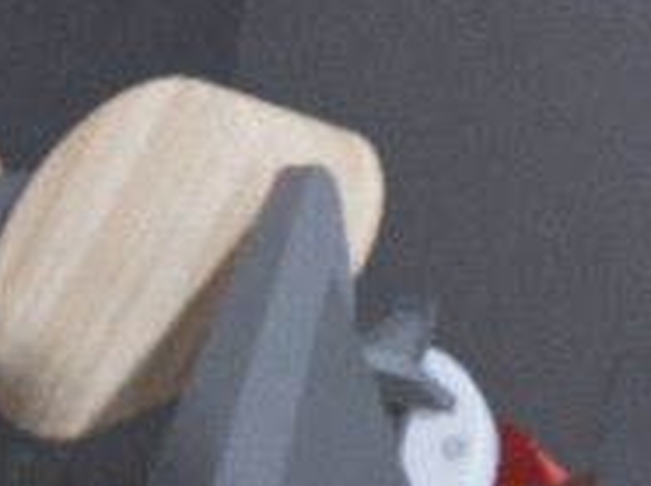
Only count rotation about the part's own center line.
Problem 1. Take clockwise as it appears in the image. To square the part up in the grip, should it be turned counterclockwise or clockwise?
counterclockwise
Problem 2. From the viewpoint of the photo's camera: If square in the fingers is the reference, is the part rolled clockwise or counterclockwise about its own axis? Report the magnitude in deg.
clockwise, 30°
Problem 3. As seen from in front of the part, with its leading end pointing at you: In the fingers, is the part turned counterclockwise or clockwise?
counterclockwise
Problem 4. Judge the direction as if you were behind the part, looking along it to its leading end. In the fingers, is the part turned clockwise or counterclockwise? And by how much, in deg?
clockwise, 30°
